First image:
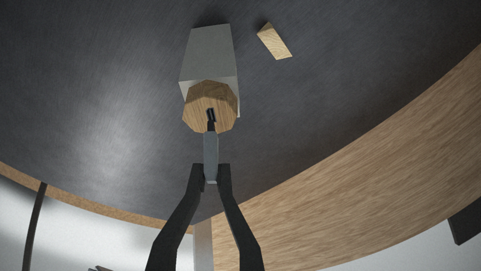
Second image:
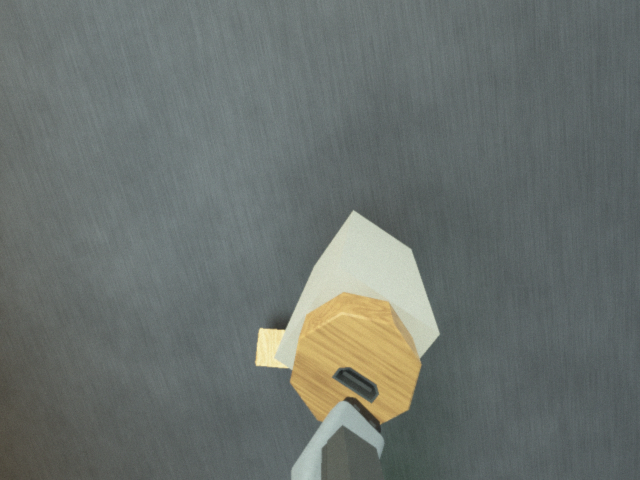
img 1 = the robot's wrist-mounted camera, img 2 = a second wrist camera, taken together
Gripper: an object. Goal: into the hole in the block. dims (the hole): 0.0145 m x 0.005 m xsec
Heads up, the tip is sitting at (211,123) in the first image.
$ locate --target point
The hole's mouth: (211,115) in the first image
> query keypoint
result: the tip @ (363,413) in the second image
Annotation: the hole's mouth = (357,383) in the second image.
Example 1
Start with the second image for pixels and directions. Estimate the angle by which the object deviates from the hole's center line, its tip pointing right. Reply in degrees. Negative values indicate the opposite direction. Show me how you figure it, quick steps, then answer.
Tip at (363,413)
10 mm back along its center line: (355,430)
If it were straight, that would be at (363,436)
The difference has a component of 8.6 px left
At about 3.58 px/mm, that's 8.6 / 3.58 = 2.4 mm
Its back end leans asin(2.4 / 10) = 14° that way, so its tip points right
Final answer: 14
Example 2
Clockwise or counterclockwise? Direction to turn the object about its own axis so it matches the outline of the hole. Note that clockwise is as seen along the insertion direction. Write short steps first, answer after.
Across its tip, its midline runs from (346,396) to (380,431)
Matched to the hole, that would run from (345,398) to (381,430)
So it's rolled about 5° clockwise
Final answer: Counterclockwise
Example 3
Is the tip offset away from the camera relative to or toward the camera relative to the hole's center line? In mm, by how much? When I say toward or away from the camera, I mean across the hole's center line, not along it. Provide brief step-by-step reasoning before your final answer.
The second image: tip at (363,413), hole at (357,383)
The first image: tip at (211,123), hole at (211,115)
Let g be the gap along the axis, d the offset away from the second image's camera, and s the offset to the right in the second image
s ≈ 1.6 mm
In the second image it looks 8.8 mm out along the axis: 0.52 g + 0.85 d - 0.01 s = 8.8
In the first image it looks 6.0 mm out along the axis: 0.72 g - 0.53 d - 0.45 s = 6.0
Solving: g = 11.7 mm, d = 3.2 mm
Final answer: Away, 3.2 mm
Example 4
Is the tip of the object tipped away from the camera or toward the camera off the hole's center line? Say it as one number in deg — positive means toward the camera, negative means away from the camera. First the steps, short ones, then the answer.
Tip at (363,413)
10 mm back along its center line: (355,430)
If it were straight, that would be at (363,436)
The difference has a component of 4.9 px toward the camera
At about 3.14 px/mm, that's 4.9 / 3.14 = 1.6 mm
Its back end leans asin(1.6 / 10) = 9° that way, so its tip points away from the camera
Final answer: -9
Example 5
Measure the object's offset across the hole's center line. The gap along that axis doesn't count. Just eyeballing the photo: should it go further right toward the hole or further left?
It should go further left.
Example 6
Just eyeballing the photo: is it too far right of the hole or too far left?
It's too far right.
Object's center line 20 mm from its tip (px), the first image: (211,150)
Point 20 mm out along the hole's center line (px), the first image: (209,135)
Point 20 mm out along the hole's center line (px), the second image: (357,422)
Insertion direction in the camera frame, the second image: [0.09, -0.20, 0.98]
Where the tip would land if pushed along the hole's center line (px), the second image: (362,391)
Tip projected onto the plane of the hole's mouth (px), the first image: (212,112)
